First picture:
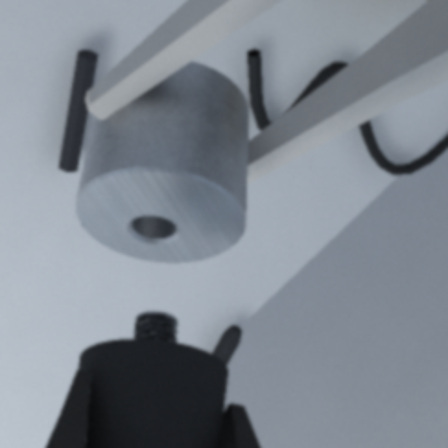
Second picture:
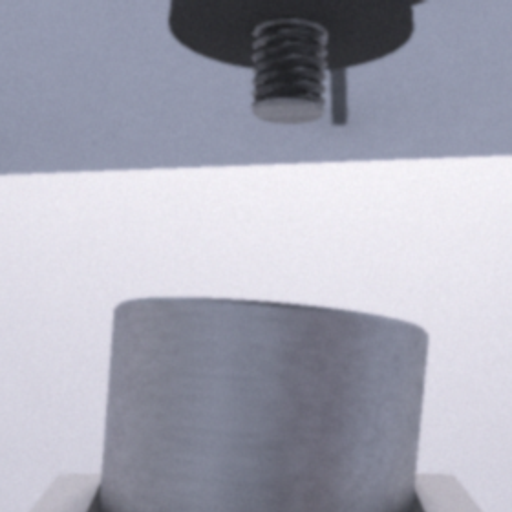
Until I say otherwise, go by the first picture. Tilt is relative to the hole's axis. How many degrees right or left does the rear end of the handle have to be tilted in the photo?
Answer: 2° left.

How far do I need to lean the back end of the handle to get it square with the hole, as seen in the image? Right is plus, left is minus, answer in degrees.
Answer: -2°

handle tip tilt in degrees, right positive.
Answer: -2

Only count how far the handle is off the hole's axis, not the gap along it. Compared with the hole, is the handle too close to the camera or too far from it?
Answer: Too close

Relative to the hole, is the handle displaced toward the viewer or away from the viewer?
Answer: Toward the viewer

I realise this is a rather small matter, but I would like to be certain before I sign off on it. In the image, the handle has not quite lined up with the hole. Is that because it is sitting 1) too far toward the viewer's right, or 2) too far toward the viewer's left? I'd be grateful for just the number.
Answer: 1

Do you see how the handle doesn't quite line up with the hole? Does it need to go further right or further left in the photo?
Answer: It needs to go further left.

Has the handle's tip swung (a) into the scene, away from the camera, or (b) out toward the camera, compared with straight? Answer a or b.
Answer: b

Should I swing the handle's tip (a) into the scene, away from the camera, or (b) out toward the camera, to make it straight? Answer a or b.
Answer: a

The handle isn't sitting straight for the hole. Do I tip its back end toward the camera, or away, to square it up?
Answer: Toward
